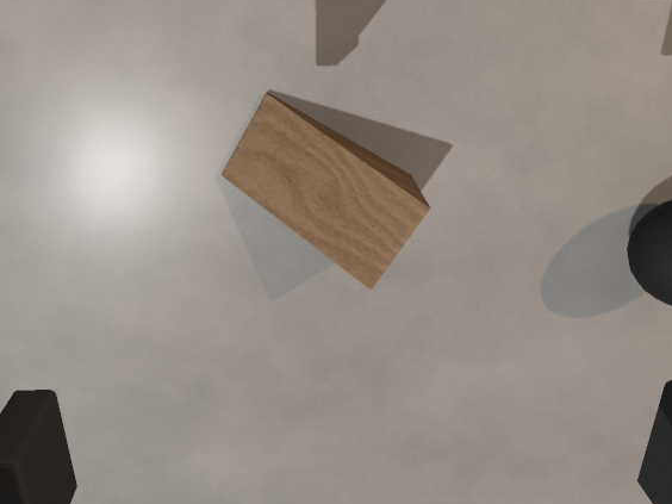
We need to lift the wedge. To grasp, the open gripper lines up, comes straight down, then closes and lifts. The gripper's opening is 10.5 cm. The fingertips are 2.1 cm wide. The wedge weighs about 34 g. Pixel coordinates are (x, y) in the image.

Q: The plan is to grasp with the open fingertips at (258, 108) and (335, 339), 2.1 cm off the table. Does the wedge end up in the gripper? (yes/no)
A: no
